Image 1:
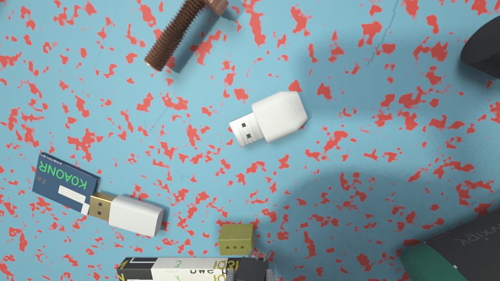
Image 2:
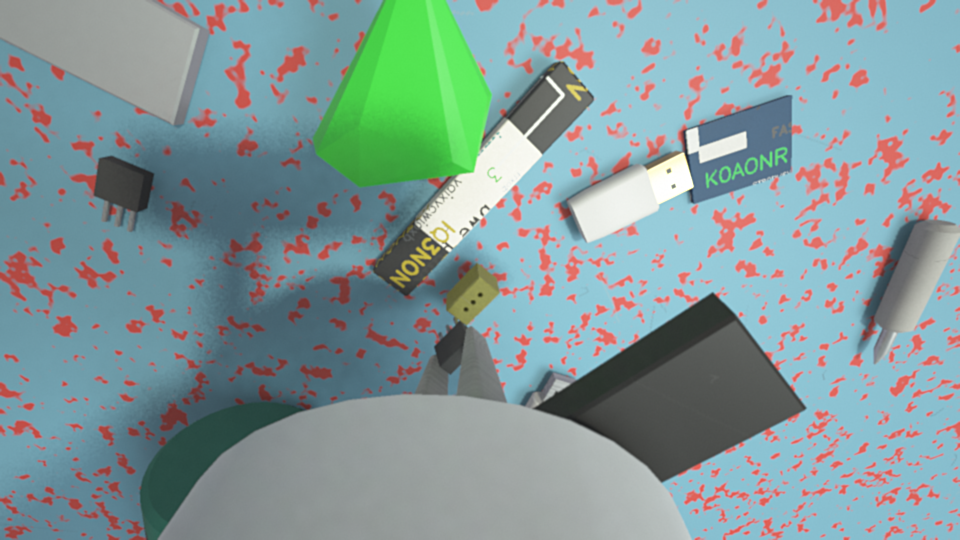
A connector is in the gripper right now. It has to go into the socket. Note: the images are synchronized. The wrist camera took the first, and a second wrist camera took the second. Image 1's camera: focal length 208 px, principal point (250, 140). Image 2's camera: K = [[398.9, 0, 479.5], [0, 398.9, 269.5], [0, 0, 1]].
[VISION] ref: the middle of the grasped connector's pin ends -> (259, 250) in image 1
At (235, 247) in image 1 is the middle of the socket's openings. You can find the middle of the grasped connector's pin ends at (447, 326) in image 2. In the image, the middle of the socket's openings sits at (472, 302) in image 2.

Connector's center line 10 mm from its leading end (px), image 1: (254, 266)
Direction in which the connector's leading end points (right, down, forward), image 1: [0.28, -0.19, 0.94]
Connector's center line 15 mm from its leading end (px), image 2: (455, 348)
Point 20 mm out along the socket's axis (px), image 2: (476, 337)
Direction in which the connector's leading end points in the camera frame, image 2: [-0.24, -0.30, 0.92]
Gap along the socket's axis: 1 mm
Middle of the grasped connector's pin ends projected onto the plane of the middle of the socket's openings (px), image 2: (447, 324)
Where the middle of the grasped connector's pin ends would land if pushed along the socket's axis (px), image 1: (259, 249)
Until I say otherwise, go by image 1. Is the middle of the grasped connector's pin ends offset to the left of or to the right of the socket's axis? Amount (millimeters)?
12 mm right
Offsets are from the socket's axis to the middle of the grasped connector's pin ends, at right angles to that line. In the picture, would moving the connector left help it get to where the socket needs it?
Yes
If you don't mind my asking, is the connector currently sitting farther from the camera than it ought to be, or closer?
closer
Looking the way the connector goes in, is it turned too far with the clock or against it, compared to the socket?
With it
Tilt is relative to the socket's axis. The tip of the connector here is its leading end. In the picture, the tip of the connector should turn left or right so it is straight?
left
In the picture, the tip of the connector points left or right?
right
